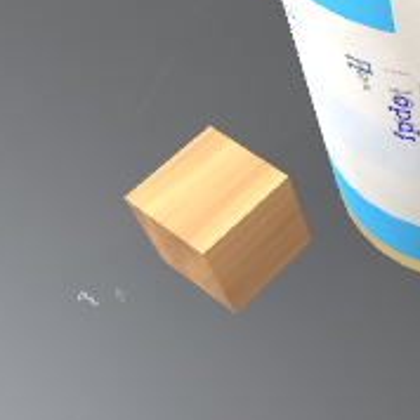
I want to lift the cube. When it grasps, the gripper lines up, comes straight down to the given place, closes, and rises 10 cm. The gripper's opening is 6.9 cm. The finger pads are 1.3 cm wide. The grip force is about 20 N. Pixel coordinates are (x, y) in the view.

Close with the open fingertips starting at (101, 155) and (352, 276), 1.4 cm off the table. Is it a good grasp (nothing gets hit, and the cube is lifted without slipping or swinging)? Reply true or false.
true
